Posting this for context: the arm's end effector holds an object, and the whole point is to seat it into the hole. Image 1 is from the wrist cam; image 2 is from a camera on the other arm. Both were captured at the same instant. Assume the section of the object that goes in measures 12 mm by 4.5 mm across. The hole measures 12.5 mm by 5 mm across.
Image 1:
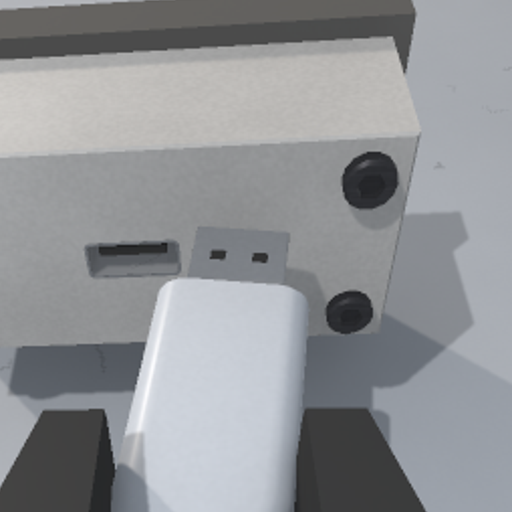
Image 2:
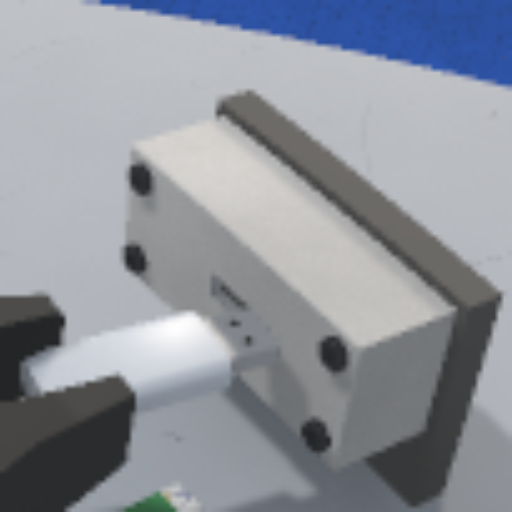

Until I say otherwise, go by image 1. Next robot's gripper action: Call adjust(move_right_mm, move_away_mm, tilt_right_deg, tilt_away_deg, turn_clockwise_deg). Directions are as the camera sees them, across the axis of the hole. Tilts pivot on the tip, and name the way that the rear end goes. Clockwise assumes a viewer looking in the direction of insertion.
adjust(-15.0, 5.8, 7, -1, -2)
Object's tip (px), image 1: (242, 242)
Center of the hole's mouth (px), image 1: (133, 259)
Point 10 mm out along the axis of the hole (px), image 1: (129, 307)
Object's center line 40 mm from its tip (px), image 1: (204, 489)
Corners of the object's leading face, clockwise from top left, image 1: (197, 224), (289, 231), (286, 260), (198, 253)
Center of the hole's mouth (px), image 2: (230, 302)
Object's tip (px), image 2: (265, 334)
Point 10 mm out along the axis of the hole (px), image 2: (190, 317)
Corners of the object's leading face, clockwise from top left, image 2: (252, 305), (282, 345), (279, 362), (248, 322)
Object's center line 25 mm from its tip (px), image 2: (150, 365)
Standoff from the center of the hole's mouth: 3.6 mm
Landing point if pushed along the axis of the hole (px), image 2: (280, 328)
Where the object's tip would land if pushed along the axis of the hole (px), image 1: (242, 225)
